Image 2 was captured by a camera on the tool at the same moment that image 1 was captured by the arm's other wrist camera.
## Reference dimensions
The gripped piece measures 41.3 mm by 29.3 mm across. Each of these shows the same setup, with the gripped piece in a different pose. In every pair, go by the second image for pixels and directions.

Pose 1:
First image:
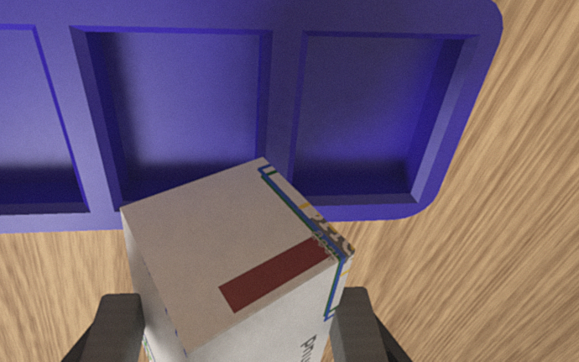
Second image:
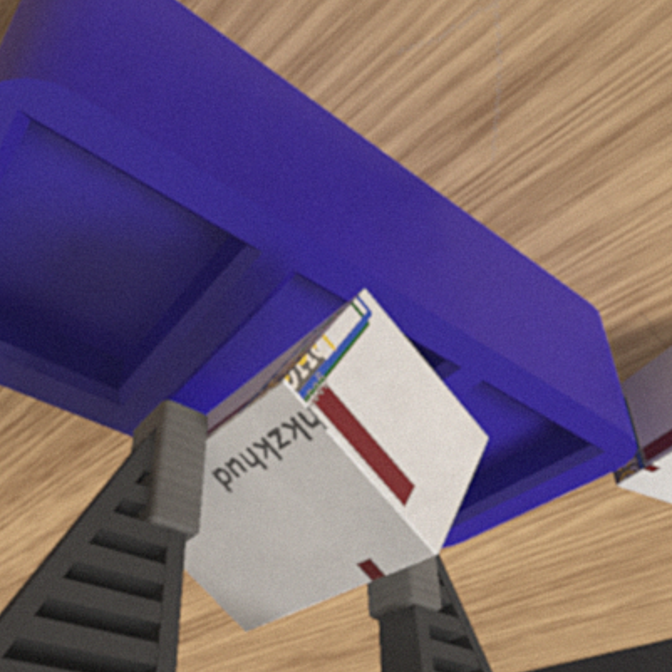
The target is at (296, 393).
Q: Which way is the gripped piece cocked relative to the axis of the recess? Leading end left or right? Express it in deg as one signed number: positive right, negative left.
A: 23
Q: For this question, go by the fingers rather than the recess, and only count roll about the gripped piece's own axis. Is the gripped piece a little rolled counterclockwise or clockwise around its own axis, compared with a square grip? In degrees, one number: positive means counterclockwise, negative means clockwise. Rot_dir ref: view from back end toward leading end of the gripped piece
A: -3
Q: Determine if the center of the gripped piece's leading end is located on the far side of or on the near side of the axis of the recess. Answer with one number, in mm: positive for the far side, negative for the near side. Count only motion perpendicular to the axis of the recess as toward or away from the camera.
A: -16.7
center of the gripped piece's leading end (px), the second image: (336, 423)

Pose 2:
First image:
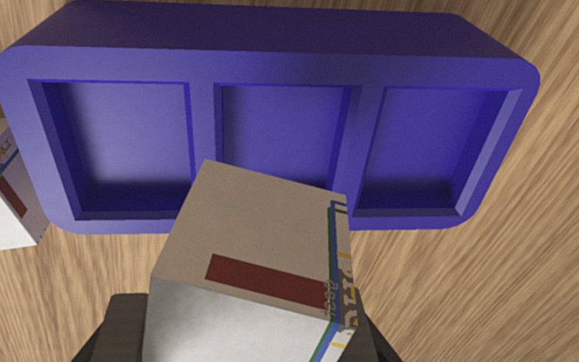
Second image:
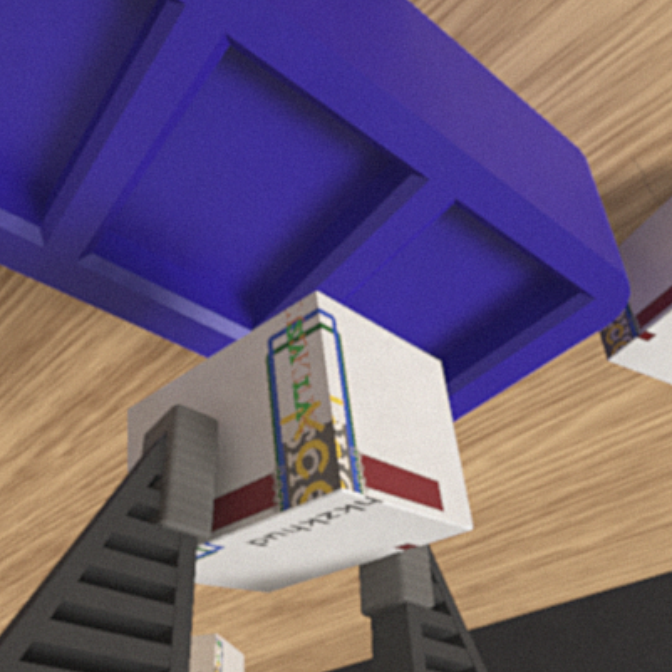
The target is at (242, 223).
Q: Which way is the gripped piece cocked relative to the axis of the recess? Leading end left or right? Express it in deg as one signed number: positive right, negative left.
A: -6
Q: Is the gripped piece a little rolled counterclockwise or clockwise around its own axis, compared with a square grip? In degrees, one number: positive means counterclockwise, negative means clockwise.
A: -10
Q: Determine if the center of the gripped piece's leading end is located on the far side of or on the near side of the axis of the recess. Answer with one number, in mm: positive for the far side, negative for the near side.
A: 5.6
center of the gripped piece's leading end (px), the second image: (280, 384)

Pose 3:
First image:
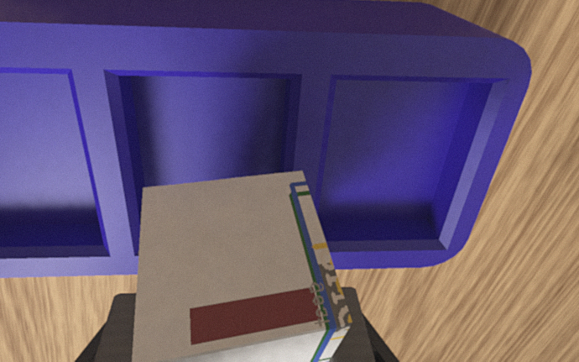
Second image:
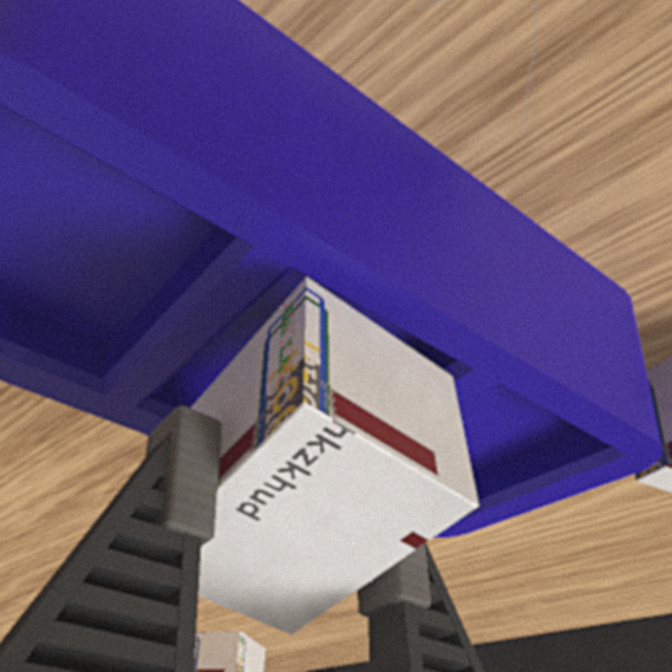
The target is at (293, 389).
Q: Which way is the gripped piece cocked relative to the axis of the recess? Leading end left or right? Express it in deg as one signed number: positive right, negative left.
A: -1
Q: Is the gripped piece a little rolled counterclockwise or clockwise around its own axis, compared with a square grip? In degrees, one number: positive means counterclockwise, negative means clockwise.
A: -1
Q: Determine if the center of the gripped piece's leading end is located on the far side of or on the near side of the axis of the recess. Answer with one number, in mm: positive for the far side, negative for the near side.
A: -9.8
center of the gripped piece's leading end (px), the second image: (300, 409)

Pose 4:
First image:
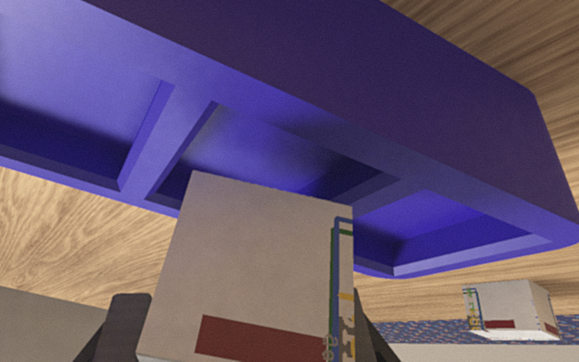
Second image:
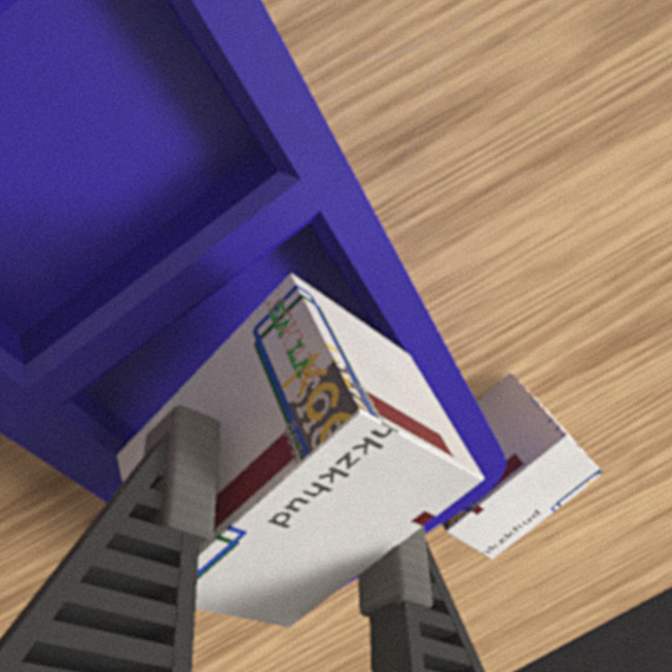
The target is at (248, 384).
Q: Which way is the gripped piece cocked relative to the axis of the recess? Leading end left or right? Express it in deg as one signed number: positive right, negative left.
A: 4
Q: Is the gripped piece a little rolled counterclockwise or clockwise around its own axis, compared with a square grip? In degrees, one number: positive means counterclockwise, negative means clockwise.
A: -9
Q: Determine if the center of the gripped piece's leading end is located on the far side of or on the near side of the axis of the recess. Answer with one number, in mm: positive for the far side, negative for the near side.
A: -2.6
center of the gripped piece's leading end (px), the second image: (264, 403)

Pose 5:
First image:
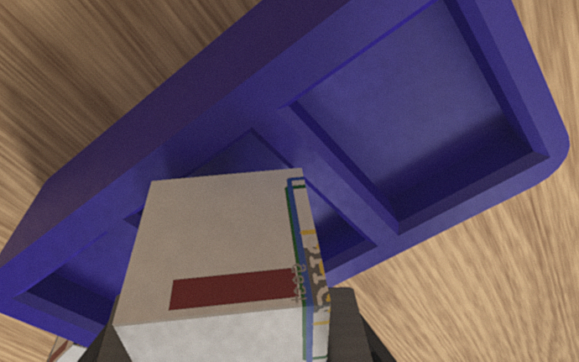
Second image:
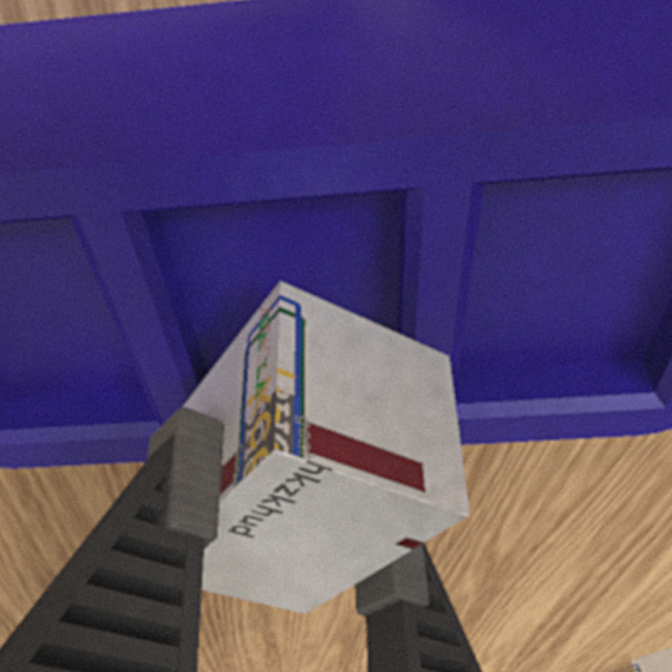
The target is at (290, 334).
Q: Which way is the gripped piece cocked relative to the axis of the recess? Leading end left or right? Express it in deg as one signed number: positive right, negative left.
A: 1
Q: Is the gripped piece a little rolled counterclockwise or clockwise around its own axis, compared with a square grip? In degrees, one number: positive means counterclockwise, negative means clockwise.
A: 6
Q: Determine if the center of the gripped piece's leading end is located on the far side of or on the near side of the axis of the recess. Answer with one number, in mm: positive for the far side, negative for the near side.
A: 7.5
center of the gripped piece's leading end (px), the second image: (295, 395)

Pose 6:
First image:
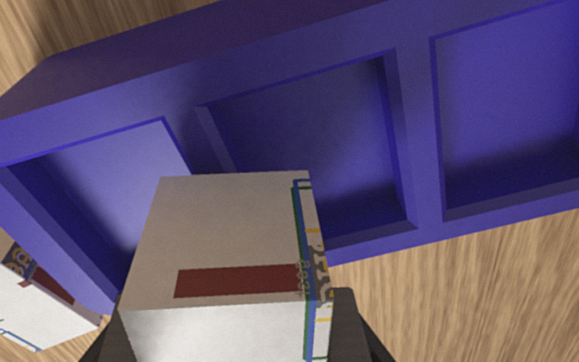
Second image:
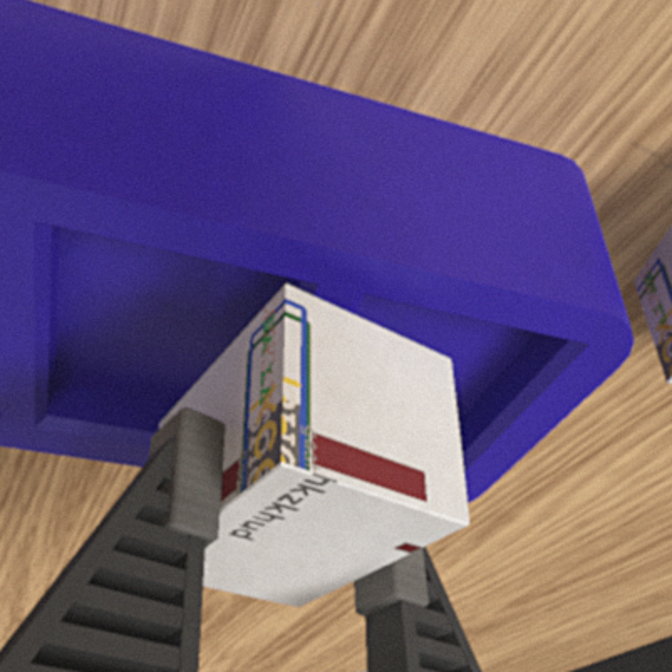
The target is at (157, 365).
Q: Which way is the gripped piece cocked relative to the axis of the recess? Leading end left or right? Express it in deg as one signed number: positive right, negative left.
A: 0
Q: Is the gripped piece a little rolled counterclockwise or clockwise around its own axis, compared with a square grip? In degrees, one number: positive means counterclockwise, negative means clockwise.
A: 4
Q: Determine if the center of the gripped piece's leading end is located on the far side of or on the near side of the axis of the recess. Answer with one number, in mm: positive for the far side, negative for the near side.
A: -4.0
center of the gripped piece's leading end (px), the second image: (295, 392)
